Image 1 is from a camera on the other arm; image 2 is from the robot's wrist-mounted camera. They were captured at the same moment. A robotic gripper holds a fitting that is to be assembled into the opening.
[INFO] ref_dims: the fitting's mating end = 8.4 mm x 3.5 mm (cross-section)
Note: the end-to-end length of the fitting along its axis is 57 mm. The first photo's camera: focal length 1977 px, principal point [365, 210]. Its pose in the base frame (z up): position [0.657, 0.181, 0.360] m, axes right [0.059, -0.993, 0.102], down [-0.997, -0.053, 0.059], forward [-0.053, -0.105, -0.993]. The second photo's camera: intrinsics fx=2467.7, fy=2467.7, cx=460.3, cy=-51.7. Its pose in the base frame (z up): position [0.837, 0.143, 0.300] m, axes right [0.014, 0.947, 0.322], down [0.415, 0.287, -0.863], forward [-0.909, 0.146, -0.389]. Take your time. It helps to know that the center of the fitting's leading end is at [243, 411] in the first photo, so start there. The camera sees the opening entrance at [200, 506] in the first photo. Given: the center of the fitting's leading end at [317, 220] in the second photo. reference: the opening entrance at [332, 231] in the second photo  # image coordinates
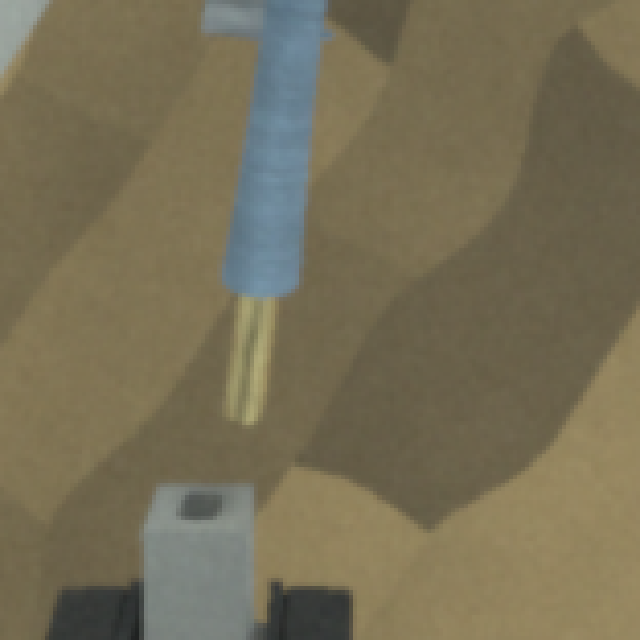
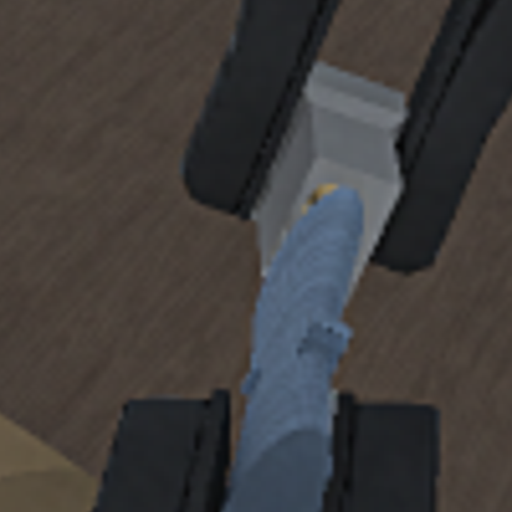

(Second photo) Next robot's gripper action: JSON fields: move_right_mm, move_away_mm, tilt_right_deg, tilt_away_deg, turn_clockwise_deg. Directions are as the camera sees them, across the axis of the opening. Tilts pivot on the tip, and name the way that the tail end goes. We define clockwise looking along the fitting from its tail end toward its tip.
{"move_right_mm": 1.3, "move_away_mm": 7.0, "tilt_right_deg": 7, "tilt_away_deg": 3, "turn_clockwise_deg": -1}

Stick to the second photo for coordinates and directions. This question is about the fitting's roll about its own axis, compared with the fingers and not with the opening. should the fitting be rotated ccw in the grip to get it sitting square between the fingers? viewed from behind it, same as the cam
yes

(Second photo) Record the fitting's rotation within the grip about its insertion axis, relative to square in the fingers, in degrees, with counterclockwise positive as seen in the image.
-24°
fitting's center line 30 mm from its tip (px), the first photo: [284, 88]
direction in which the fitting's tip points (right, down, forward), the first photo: [-0.13, 0.98, 0.14]
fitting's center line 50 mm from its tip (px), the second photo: [271, 484]
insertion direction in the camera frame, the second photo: [-0.11, -0.35, 0.93]
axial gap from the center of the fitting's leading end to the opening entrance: 0.0108 m
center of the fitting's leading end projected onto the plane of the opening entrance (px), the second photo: [311, 172]
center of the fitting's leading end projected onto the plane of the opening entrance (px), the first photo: [244, 524]
